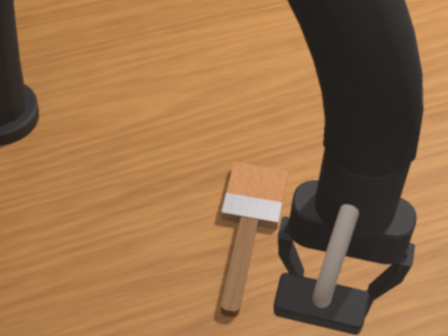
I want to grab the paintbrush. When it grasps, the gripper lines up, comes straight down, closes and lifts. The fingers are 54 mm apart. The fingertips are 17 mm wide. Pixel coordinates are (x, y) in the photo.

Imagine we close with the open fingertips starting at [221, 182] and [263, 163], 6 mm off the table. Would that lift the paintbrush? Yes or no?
No
